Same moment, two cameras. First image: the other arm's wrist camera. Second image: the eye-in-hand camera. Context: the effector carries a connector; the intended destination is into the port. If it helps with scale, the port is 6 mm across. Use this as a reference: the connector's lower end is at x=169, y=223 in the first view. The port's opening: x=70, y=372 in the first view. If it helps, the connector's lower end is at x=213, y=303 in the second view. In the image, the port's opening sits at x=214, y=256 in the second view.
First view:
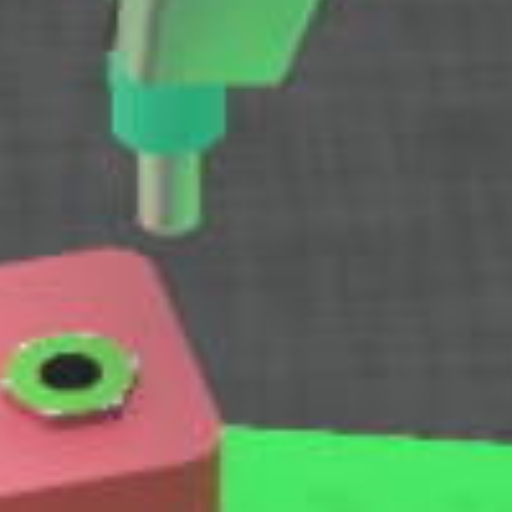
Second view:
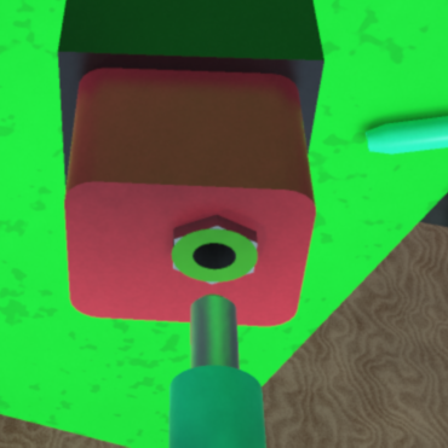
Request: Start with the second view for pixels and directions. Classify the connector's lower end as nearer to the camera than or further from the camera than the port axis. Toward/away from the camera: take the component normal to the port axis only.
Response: Nearer
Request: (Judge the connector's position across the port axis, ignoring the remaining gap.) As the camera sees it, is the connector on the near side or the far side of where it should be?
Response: the near side
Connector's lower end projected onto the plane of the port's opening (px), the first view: x=170, y=347
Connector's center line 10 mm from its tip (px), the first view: x=168, y=133
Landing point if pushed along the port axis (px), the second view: x=209, y=209
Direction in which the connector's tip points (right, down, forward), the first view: [-0.03, 0.84, 0.54]
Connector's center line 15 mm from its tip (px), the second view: x=216, y=426
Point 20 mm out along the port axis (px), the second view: x=219, y=393
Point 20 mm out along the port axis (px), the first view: x=64, y=196
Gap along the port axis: 14.3 mm
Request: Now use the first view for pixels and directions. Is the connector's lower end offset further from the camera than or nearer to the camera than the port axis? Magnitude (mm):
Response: Further, 3.4 mm
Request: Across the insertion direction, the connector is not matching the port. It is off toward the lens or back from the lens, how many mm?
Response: Back from the lens, 3.4 mm.
